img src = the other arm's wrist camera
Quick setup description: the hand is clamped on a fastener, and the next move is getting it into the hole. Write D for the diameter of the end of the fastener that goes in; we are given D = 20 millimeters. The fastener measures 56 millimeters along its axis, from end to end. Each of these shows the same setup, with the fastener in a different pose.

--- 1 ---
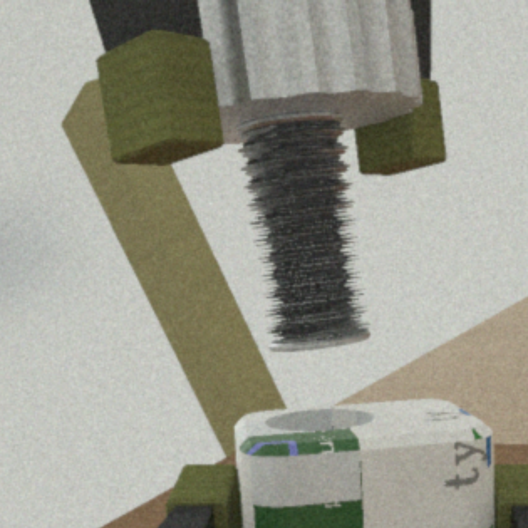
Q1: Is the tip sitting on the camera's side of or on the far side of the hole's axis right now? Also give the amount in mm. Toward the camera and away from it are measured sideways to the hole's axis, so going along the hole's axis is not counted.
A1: camera's side, 2.4 mm
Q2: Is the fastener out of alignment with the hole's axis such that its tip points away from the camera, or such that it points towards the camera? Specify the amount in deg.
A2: towards, 1 degree
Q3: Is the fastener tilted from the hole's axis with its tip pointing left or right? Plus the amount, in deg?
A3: right, 5 degrees
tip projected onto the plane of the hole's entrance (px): (324, 421)

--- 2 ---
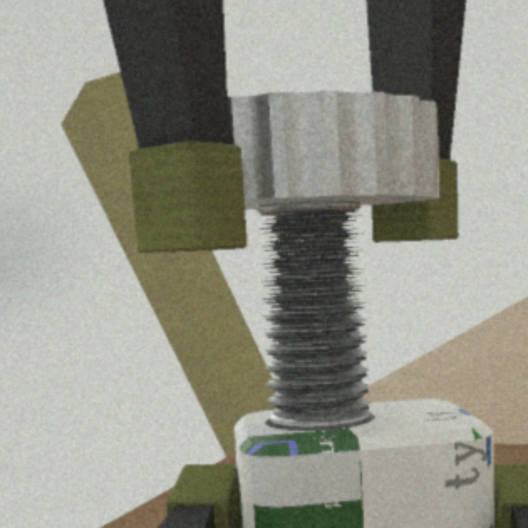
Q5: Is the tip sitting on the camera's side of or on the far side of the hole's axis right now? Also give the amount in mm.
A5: 0.0 mm
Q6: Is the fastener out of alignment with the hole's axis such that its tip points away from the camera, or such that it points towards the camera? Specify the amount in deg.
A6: 0 degrees
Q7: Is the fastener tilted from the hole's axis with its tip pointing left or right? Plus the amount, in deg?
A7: 0 degrees
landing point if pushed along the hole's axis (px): (320, 419)

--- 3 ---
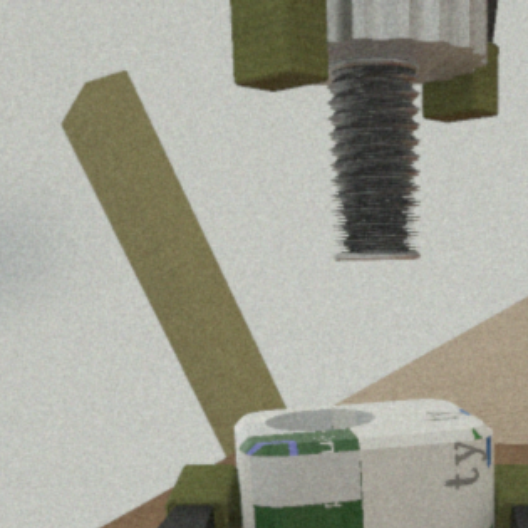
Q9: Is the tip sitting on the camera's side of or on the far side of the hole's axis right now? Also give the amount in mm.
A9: far side, 29.5 mm
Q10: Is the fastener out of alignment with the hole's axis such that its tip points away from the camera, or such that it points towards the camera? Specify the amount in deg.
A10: towards, 1 degree
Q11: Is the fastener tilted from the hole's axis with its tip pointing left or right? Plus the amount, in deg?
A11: left, 1 degree
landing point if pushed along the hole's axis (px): (382, 391)

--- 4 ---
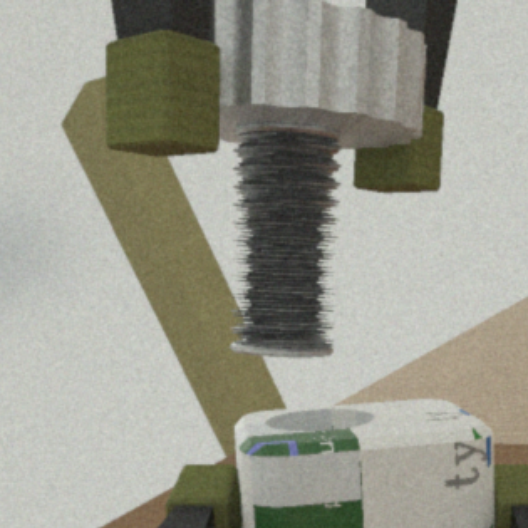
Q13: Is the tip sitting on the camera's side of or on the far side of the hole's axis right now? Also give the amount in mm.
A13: camera's side, 0.9 mm
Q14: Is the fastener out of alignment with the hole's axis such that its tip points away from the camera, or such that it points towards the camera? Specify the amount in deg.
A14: towards, 2 degrees
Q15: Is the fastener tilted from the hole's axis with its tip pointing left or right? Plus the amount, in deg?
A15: left, 5 degrees
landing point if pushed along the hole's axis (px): (286, 422)
